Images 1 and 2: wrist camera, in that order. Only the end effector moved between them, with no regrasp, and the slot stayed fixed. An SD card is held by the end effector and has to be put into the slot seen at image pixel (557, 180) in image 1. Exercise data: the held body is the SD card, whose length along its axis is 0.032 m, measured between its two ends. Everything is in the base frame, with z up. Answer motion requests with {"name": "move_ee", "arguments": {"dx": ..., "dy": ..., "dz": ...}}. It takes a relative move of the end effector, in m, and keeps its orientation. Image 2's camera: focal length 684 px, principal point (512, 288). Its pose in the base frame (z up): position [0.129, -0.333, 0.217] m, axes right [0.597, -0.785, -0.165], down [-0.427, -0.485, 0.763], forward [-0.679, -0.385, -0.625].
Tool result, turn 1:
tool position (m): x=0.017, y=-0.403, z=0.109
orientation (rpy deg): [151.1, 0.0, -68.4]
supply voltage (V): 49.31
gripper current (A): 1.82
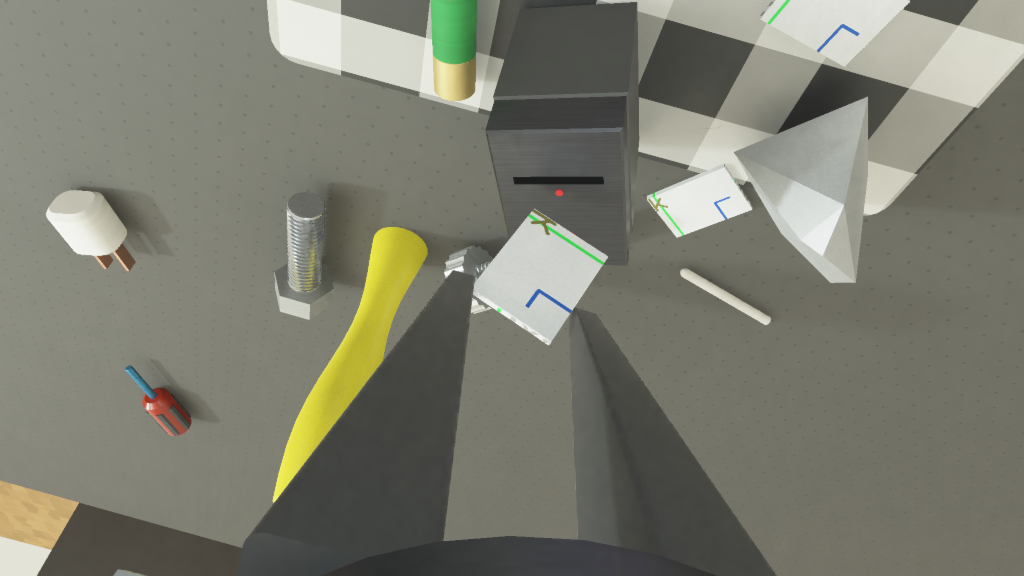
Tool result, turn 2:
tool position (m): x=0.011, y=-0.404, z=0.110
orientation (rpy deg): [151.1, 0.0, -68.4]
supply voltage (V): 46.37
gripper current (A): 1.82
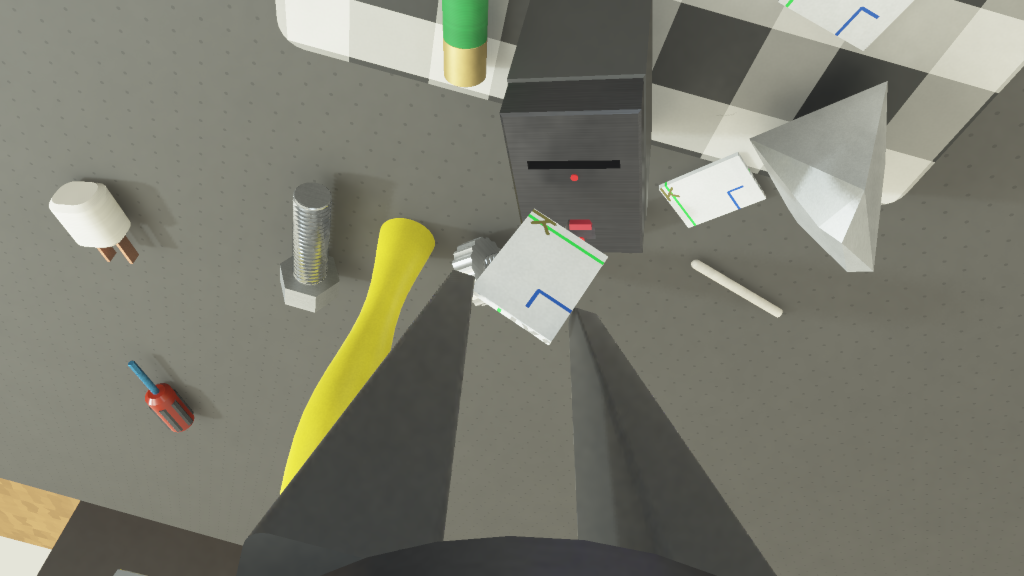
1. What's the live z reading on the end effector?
0.110
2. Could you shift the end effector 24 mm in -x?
{"name": "move_ee", "arguments": {"dx": -0.024, "dy": 0.000, "dz": 0.000}}
